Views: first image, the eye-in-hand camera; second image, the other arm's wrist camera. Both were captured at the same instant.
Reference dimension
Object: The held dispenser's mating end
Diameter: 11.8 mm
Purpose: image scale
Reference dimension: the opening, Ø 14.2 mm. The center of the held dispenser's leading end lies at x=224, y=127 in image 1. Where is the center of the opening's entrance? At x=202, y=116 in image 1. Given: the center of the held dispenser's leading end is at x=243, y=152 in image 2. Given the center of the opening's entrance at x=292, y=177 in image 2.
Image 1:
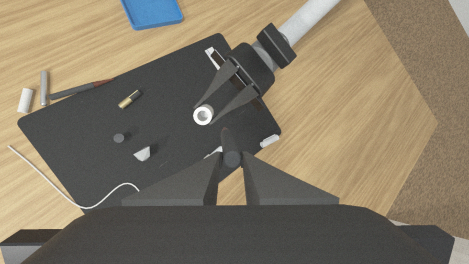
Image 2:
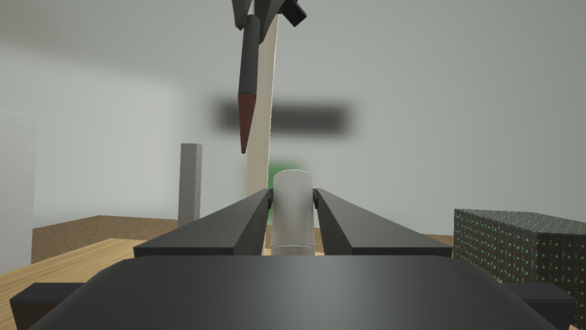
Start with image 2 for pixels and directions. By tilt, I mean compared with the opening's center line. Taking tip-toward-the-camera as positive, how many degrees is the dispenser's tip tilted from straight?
-2 degrees
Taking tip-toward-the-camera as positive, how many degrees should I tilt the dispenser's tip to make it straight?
2 degrees
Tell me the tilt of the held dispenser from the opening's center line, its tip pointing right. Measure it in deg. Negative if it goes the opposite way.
+2
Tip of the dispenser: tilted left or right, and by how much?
Right by 2°
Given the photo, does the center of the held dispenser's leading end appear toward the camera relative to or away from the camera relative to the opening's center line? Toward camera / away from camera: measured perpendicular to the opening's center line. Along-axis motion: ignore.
toward
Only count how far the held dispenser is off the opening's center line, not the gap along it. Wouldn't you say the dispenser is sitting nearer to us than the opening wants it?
Yes
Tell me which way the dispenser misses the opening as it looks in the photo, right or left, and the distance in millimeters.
Left, 30 millimeters
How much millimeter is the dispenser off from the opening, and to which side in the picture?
30 mm to the left
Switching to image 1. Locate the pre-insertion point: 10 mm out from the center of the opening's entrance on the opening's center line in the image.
x=201, y=117
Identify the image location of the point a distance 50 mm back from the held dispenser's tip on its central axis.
x=226, y=137
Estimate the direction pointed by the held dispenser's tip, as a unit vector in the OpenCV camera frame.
[-0.09, -0.20, 0.97]
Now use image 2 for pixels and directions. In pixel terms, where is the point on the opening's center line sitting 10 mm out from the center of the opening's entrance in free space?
x=292, y=162
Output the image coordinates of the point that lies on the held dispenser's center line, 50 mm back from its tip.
x=247, y=86
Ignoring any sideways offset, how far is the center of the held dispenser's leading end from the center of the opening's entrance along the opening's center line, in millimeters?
11 mm
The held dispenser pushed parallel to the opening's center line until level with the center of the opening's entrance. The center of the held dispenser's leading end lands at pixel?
x=241, y=169
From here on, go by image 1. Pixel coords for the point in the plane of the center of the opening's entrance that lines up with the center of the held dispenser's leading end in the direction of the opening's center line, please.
x=224, y=126
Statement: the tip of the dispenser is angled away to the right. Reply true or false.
false
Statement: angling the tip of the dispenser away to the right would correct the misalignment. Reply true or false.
true
